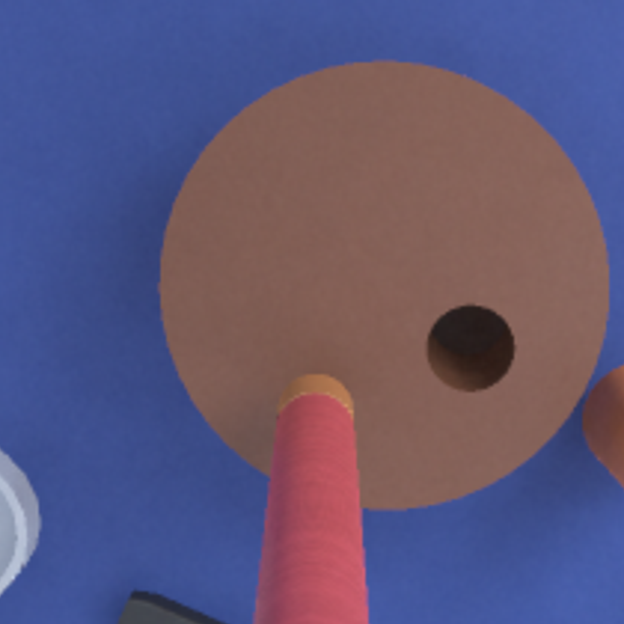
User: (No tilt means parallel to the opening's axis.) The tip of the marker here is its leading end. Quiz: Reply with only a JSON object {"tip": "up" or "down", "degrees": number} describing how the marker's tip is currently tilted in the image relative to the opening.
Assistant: {"tip": "up", "degrees": 2.2}
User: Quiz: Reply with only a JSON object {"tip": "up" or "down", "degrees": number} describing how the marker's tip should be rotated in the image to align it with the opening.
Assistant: {"tip": "down", "degrees": 2.2}
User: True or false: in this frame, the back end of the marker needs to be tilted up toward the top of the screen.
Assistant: True
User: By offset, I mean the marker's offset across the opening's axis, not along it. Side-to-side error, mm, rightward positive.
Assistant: -31 mm
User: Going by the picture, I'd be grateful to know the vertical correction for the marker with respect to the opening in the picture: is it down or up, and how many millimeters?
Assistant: Up, 10 mm
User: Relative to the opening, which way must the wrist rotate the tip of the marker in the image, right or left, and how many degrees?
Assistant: Right, 5.5 degrees
